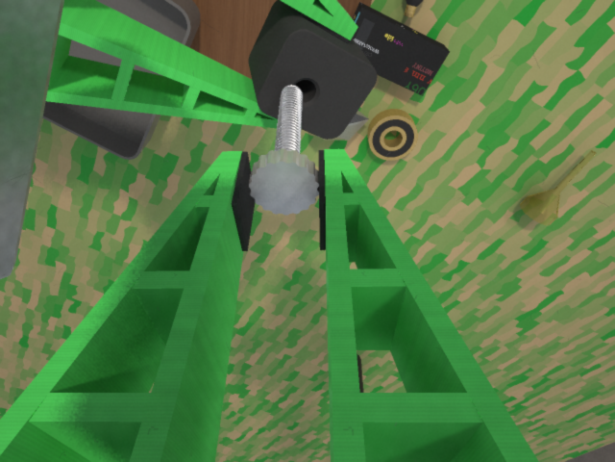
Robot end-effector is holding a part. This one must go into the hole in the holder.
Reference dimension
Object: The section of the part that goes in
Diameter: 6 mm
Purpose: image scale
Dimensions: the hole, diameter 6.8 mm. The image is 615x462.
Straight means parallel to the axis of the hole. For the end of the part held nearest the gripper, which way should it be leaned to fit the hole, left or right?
right
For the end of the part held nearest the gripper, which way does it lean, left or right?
left
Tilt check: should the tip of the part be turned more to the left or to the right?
left
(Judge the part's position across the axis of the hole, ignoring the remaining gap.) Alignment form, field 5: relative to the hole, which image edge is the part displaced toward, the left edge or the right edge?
Left edge
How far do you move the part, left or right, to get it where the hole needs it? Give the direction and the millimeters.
3.5 mm right
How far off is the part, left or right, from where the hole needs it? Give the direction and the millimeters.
3.5 mm left
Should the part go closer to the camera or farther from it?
Farther
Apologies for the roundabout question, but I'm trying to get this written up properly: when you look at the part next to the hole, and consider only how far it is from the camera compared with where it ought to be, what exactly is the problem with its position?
It's too close to the camera
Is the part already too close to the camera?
Yes
